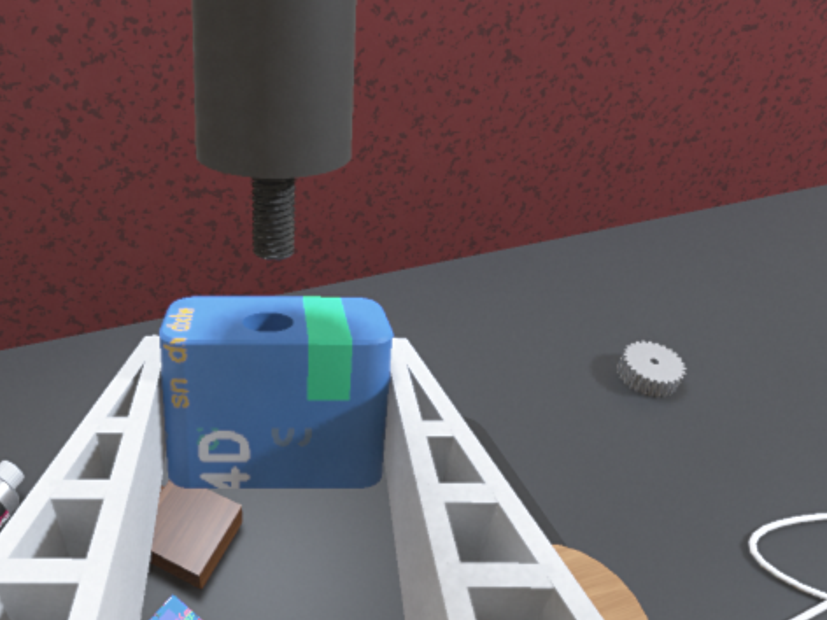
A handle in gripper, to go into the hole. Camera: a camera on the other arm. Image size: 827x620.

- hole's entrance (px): [268, 321]
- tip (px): [273, 251]
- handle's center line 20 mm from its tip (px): [273, 146]
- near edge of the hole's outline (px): [268, 332]
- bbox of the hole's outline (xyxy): [242, 312, 293, 332]
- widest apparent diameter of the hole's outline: 51 px
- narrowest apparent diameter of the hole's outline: 20 px
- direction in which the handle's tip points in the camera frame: [-0.01, 0.87, 0.49]
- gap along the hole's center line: 11.7 mm
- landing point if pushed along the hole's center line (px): [273, 309]
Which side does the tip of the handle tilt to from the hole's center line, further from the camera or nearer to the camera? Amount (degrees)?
8 deg further
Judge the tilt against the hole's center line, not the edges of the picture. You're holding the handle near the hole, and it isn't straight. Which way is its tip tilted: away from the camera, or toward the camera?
away
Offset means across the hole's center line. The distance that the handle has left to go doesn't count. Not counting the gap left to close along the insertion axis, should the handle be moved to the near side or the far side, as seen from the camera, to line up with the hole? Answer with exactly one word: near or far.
near
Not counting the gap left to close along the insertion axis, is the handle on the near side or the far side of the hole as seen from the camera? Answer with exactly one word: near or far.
far
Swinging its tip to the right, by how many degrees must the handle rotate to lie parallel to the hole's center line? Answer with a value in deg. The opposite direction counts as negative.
0
